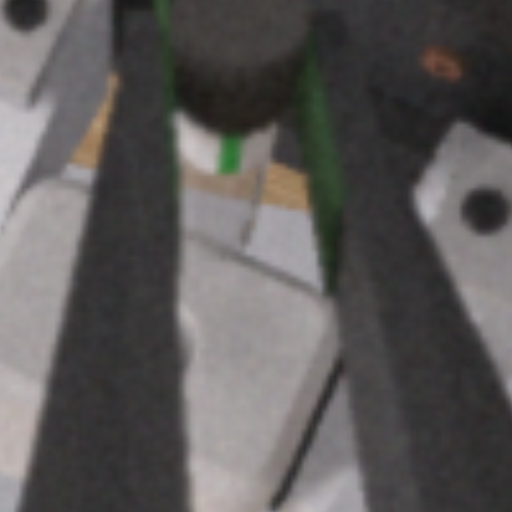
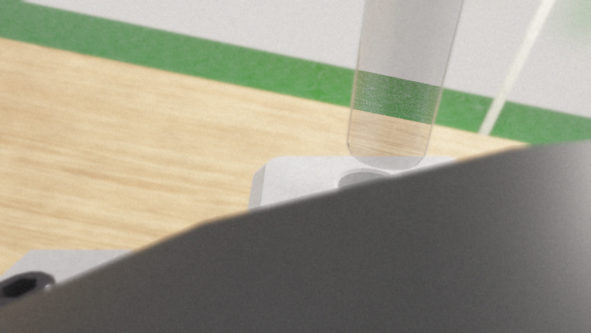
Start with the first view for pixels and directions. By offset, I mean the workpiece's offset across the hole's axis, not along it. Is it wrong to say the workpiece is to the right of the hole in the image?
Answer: No
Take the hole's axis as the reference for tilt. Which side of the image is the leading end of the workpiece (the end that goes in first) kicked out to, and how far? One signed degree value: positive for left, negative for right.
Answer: -3°
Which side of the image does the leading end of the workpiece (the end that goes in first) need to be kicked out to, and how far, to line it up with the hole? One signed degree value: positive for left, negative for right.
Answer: 3°
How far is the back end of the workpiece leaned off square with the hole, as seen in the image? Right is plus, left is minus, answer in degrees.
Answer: -3°
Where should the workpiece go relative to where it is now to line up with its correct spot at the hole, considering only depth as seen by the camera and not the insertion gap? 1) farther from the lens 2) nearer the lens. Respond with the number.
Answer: 2
